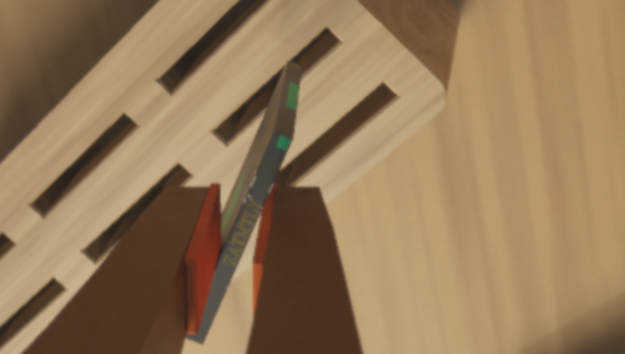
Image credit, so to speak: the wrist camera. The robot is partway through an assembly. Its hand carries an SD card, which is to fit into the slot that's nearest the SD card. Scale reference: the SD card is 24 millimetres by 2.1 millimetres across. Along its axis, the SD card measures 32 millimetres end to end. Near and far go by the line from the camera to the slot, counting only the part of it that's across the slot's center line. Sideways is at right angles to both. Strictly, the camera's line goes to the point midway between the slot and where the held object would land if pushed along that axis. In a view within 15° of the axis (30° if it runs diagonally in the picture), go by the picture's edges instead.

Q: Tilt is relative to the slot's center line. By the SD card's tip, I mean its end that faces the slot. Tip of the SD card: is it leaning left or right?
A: Left.
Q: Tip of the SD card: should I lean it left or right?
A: Right.
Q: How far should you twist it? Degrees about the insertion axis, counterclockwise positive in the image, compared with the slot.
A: -21
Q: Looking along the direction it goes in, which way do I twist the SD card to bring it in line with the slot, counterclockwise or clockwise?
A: Twist it 21° clockwise.
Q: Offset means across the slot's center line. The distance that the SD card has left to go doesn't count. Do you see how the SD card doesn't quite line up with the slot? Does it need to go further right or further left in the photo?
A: It needs to go further left.
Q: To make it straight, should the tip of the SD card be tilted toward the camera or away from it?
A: The tip should be tilted 15° toward the camera.
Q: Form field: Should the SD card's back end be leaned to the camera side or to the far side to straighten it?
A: The back end should be leaned 15° to the far side.
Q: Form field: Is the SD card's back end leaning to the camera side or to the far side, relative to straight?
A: The back end leans 15° to the camera side.
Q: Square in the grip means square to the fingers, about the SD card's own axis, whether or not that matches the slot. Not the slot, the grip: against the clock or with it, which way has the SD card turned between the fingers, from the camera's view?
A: with
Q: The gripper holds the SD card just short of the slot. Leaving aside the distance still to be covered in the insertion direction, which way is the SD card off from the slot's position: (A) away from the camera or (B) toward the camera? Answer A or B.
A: A
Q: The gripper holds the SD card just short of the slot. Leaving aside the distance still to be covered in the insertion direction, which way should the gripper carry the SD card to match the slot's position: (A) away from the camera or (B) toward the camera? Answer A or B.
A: B
